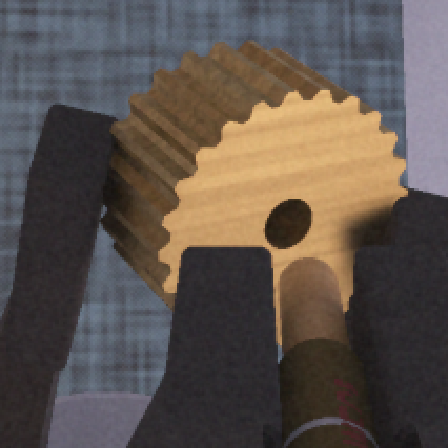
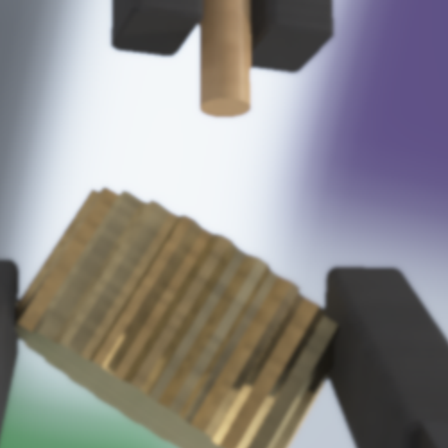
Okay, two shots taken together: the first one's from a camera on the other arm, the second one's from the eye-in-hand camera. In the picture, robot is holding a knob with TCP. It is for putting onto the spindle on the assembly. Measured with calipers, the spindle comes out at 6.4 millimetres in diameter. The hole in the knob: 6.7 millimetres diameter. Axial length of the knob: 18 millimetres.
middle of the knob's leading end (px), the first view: [288, 223]
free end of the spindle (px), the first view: [308, 285]
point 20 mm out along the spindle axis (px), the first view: [301, 229]
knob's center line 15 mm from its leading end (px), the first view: [229, 175]
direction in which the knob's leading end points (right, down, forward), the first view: [0.48, 0.37, -0.80]
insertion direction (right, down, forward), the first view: [0.00, 0.24, -0.97]
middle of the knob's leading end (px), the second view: [213, 271]
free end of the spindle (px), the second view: [225, 108]
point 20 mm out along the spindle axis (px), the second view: [227, 266]
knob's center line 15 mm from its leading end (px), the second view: [146, 381]
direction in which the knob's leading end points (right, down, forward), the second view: [0.53, -0.81, 0.25]
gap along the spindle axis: 20.6 mm
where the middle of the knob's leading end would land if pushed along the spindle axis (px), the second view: [212, 108]
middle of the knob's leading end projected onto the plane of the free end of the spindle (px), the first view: [294, 281]

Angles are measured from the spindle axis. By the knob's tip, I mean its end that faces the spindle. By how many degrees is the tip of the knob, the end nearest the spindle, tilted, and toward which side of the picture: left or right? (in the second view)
31° to the right
